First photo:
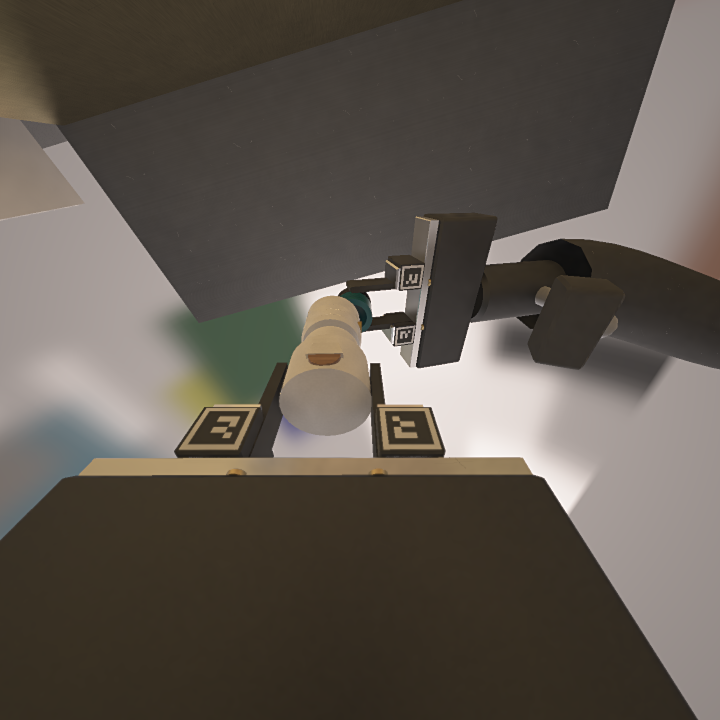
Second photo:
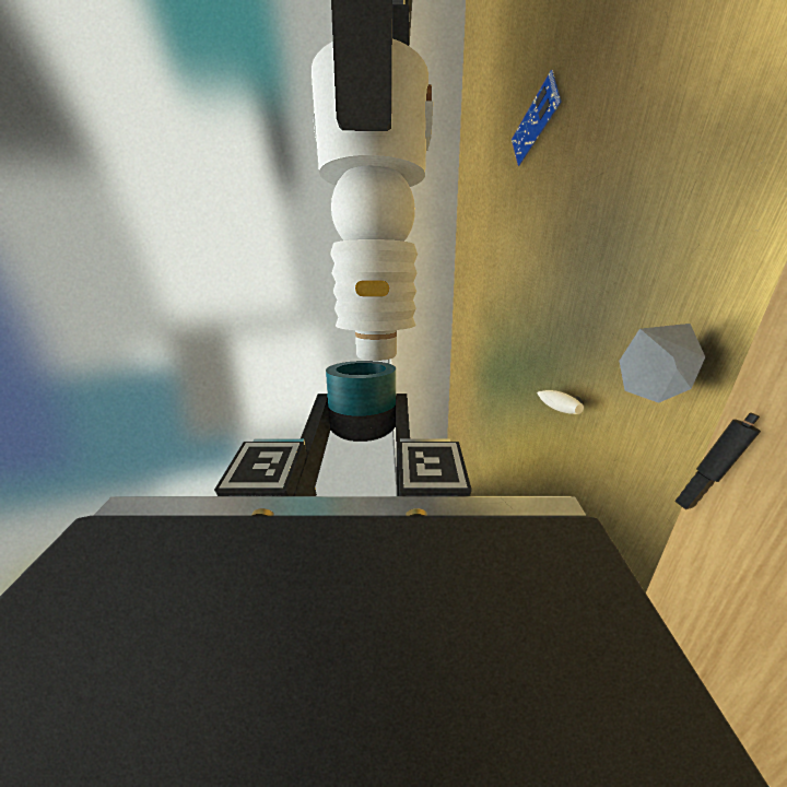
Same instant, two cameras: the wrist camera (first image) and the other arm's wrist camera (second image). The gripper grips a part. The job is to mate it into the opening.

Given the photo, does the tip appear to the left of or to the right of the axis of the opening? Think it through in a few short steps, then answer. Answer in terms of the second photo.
Tip at [376, 355], opening at [361, 368]
Gap along the axis ≈ 2.3 mm
Pushed straight in, it lands at [376, 361]
Its miss has a component of 15.7 px right
Scale that way ≈ 2.59 px/mm
Offset = 15.7 / 2.59 = 6.1 mm
Answer: right
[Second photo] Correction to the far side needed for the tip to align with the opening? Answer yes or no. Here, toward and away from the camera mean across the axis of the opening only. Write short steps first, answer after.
The second photo: tip at [376, 355], opening at [361, 368]
The first photo: tip at [334, 311], opening at [352, 317]
Let g be the gap along the axis, d the offset away from the second photo's camera, and s the offset to the right in the second photo
s ≈ 6.1 mm
In the second photo it looks 4.9 mm out along the axis: 0.97 g + 0.25 d - 0.01 s = 4.9
In the first photo it looks -12.0 mm across the axis (right is positive): -0.99 d - 0.13 s = -12.0
Solving: g = 2.2 mm, d = 11.3 mm
Answer: no
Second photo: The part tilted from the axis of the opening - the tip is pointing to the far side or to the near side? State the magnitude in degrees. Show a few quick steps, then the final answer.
Tip at [376, 355]
50 mm back along its center line: [373, 211]
If it were straight, that would be at [373, 213]
The difference has a component of 1.5 px to the near side
At about 0.78 px/mm, that's 1.5 / 0.78 = 1.9 mm
Its tail end leans asin(1.9 / 50) = 2° that way, so its tip points to the far side
Answer: far side, 2°
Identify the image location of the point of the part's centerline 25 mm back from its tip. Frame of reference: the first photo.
[332, 330]
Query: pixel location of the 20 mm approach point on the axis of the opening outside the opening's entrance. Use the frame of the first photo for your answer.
[352, 332]
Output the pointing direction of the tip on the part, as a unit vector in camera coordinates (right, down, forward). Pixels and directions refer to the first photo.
[-0.05, -0.57, 0.82]
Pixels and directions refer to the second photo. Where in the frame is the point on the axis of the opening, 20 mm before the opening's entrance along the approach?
[359, 312]
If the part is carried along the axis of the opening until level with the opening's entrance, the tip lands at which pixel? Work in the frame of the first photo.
[334, 310]
